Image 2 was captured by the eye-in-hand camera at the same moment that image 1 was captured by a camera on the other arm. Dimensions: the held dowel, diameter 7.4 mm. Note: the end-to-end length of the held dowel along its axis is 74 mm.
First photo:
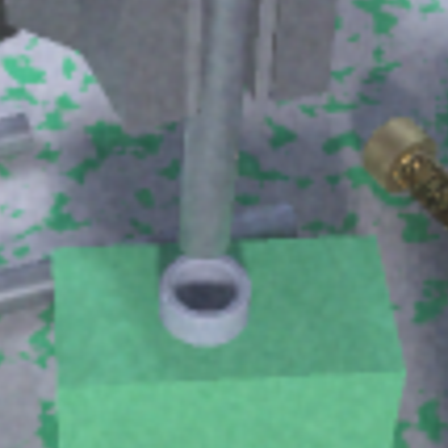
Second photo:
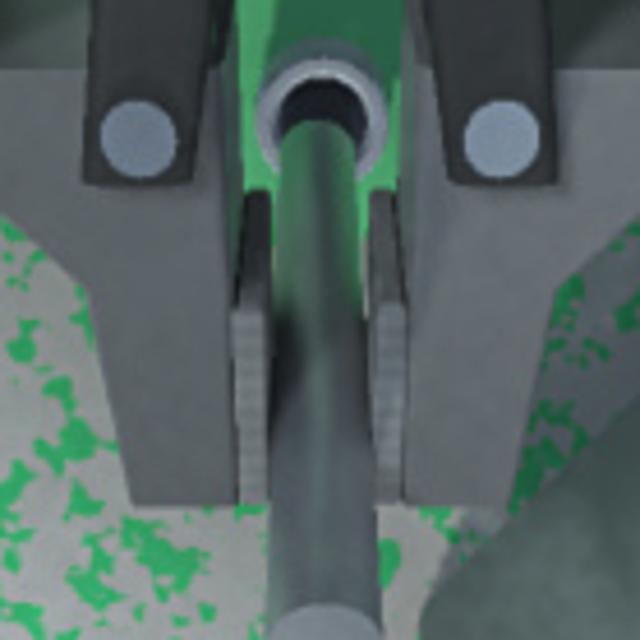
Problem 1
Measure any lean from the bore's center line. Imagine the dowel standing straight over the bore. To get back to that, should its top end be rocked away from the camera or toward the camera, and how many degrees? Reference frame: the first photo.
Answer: Away from the camera, 2 degrees.
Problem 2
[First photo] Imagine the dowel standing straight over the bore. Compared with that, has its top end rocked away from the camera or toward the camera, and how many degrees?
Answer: Toward the camera, 2 degrees.
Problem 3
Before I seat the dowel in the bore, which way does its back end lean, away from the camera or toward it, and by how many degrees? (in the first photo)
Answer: Toward the camera, by 2 degrees.
